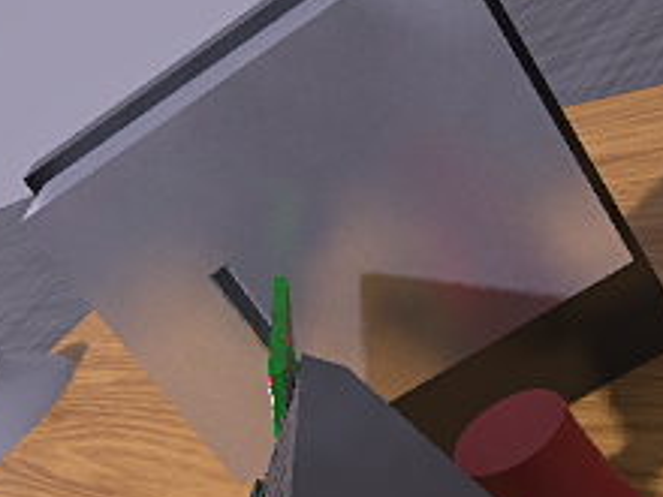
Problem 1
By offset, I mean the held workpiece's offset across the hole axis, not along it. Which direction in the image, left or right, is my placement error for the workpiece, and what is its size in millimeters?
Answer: Right, 3.9 mm
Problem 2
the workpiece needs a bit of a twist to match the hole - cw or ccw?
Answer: ccw
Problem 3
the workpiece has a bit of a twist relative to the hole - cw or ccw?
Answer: cw
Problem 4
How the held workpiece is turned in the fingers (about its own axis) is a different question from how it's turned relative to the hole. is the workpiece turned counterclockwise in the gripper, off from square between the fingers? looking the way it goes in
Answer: yes
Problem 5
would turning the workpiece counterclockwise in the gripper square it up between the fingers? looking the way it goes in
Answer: no
